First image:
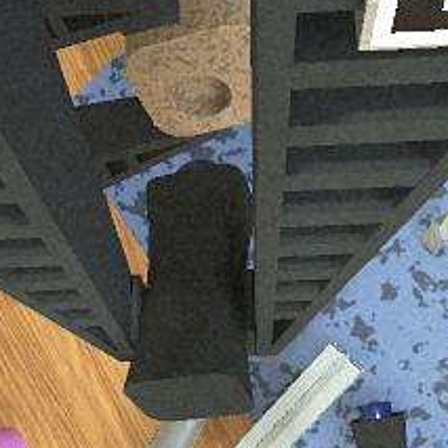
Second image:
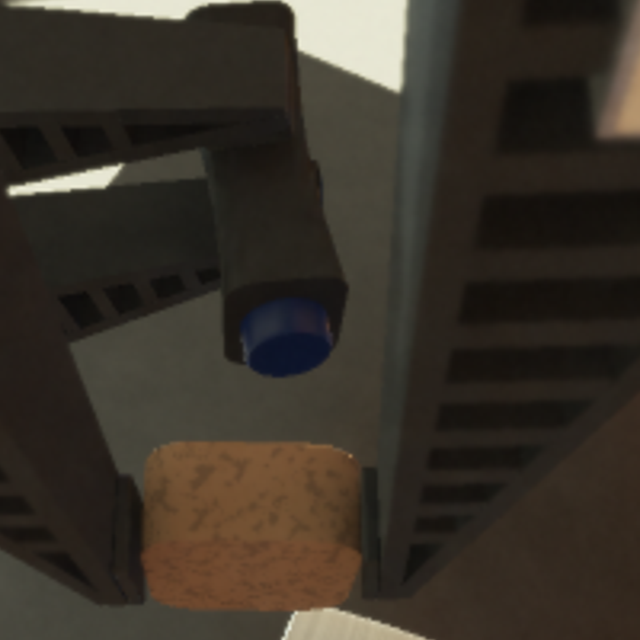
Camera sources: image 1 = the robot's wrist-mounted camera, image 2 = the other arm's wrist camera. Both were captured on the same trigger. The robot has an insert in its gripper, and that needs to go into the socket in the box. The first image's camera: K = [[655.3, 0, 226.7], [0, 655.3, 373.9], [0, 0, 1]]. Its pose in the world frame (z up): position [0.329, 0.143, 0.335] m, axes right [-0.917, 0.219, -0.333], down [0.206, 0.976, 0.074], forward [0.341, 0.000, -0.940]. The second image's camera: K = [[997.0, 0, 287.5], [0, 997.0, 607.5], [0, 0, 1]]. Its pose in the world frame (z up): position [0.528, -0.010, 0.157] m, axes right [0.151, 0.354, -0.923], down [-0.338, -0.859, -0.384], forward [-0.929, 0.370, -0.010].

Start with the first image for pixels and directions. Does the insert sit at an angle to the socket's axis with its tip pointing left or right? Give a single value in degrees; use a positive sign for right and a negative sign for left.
3
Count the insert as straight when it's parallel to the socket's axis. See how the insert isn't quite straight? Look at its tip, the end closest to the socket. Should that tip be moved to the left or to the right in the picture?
Left
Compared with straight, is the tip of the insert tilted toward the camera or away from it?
The tip is tilted 8° away from the camera.
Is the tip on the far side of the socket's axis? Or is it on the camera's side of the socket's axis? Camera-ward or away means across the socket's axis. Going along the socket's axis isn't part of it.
Far side
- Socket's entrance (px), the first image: x=201, y=97
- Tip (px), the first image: x=203, y=180
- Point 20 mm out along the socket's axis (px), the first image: x=202, y=160
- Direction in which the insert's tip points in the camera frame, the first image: [0.03, -0.89, 0.46]
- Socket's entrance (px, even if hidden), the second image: x=269, y=484
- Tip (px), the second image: x=289, y=355
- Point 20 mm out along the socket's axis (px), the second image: x=270, y=377
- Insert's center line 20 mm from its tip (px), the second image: x=272, y=256
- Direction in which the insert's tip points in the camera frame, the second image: [0.15, 0.95, -0.26]
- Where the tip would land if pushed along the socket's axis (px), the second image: x=289, y=482
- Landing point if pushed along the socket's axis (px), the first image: x=202, y=106
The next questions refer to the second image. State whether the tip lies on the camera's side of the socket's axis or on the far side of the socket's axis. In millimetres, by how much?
0.8 mm to the camera's side
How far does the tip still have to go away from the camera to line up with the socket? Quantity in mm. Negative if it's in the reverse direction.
0.8
